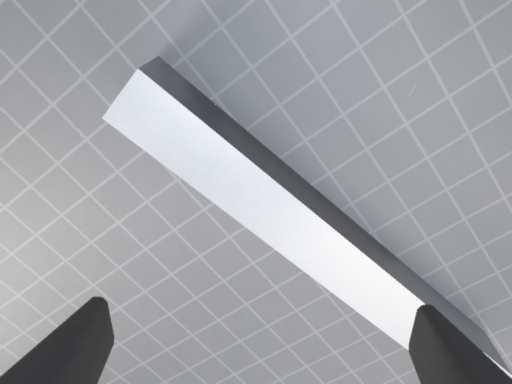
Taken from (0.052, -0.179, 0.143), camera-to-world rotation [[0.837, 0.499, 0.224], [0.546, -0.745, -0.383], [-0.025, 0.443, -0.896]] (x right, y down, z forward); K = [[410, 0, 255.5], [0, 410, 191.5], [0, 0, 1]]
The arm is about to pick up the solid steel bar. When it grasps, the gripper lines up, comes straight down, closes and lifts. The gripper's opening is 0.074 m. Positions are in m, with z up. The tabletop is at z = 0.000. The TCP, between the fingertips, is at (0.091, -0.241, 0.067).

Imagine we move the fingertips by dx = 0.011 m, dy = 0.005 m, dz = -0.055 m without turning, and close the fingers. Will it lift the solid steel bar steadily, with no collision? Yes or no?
No

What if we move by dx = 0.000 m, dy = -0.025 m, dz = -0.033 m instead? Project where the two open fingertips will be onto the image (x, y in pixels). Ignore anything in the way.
(114, 296) and (330, 301)

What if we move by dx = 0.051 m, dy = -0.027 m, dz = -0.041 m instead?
(238, 342) and (430, 347)

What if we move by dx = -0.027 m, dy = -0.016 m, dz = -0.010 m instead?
(7, 288) and (283, 295)

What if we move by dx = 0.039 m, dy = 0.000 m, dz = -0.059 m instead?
(251, 254) and (439, 258)

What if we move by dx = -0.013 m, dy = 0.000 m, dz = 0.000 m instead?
(61, 296) and (371, 304)

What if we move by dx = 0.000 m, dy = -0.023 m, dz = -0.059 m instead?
(137, 249) and (324, 253)

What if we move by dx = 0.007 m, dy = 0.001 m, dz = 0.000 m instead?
(139, 330) and (437, 337)
